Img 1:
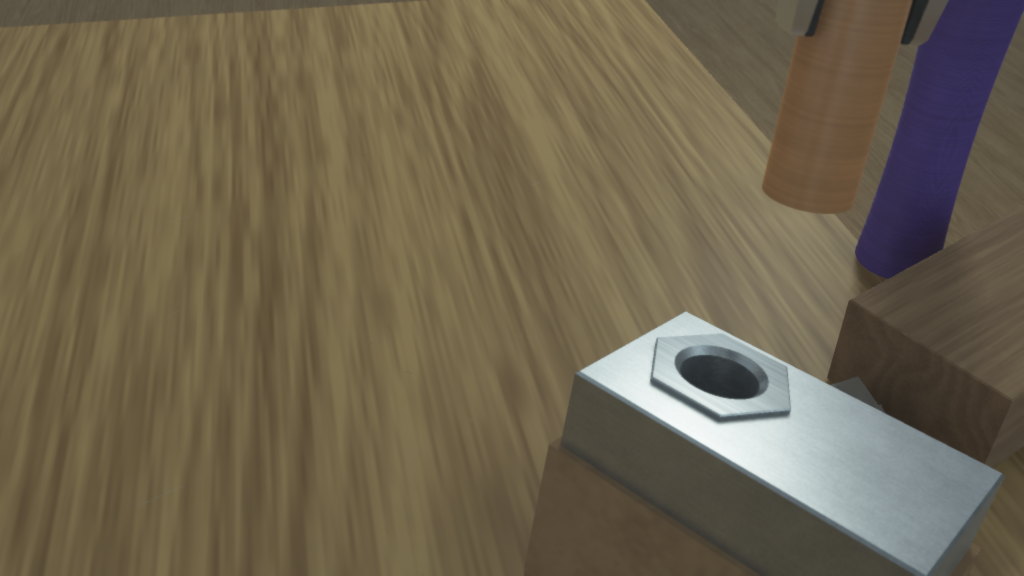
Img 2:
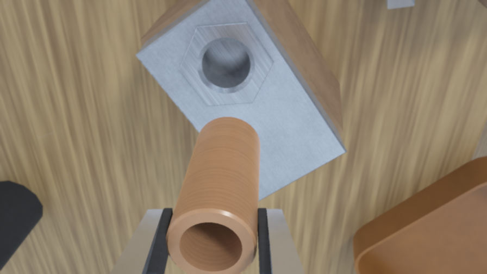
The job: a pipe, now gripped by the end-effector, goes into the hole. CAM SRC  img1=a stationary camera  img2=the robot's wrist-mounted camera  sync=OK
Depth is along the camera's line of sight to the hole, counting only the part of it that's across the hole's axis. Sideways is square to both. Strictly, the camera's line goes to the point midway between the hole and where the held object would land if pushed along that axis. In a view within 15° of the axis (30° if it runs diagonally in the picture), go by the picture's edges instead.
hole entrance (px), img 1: [721, 371]
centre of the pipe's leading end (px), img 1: [807, 194]
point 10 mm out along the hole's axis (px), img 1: [730, 340]
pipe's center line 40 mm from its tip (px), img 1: [850, 27]
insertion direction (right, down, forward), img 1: [-0.14, 0.87, 0.48]
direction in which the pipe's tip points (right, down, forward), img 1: [-0.09, 0.87, 0.49]
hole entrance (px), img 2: [225, 66]
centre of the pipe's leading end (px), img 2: [228, 145]
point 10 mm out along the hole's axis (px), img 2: [225, 73]
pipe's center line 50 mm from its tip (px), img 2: [211, 244]
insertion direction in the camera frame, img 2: [0.00, -0.45, 0.89]
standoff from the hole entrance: 57.9 mm
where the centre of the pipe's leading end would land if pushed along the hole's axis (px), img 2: [232, 86]
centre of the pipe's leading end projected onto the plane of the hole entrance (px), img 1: [745, 391]
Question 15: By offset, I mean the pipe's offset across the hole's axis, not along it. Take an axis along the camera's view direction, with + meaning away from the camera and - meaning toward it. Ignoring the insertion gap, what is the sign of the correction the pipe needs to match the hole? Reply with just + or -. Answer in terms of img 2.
-
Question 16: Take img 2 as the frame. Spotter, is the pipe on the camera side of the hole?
No
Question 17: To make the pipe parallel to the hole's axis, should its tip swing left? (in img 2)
yes
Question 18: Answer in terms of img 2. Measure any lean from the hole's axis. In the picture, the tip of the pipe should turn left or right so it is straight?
left
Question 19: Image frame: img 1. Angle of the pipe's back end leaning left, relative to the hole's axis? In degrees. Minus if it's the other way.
+3
